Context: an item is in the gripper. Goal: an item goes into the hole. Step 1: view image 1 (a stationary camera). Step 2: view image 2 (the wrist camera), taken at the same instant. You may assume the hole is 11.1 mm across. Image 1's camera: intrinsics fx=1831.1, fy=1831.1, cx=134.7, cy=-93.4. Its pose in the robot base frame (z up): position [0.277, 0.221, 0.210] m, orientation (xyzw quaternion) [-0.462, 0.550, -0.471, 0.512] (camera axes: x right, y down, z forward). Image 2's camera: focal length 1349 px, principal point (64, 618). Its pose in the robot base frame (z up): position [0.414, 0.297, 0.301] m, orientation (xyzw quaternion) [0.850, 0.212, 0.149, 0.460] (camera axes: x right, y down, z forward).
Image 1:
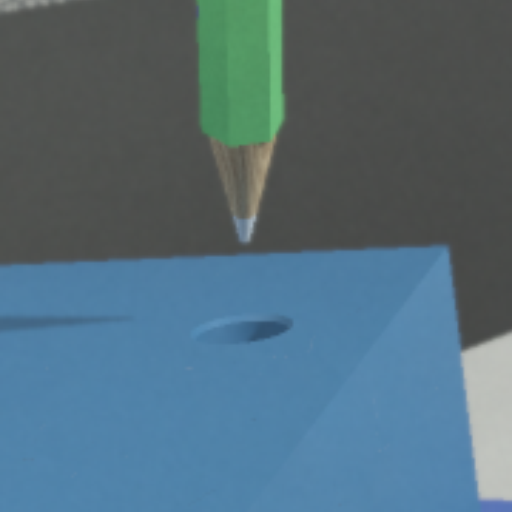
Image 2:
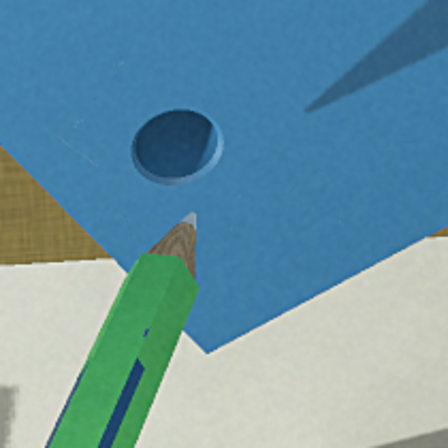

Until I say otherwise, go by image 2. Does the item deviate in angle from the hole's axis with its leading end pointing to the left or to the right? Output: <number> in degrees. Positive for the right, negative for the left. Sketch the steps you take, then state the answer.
Leading end at (192, 215)
30 mm back along its center line: (131, 352)
If it were straight, that would be at (219, 385)
The difference has a component of 80.6 px to the left
At about 8.43 px/mm, that's 80.6 / 8.43 = 9.6 mm
Its back end leans asin(9.6 / 30) = 19° that way, so its leading end points to the right
=> 19
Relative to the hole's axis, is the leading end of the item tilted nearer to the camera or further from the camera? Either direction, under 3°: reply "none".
further
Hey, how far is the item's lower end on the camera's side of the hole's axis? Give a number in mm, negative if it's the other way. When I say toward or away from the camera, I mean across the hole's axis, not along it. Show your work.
Image 2: leading end at (192, 215), hole at (177, 148)
Image 1: leading end at (244, 240), hole at (241, 328)
Let g be the gap along the axis, d the offset away from image 2's camera, and s the offset to the right in image 2
s ≈ 0.6 mm
In image 2 it looks 8.6 mm out along the axis: 0.63 g + 0.77 d = 8.6
In image 1 it looks 10.2 mm out along the axis: 0.97 g + 0.19 d + 0.18 s = 10.2
Solving: g = 9.8 mm, d = 3.2 mm
=> -3.2
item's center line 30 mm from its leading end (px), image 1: (239, 19)
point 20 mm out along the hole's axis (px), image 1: (220, 163)
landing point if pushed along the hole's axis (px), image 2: (184, 165)
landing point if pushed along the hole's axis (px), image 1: (255, 321)
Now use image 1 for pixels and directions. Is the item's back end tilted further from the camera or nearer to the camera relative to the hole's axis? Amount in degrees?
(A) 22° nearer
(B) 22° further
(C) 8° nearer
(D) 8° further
A
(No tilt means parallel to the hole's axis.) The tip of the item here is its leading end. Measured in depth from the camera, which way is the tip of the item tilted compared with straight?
Away from the camera
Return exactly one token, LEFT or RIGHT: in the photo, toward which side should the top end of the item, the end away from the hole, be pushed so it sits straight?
LEFT
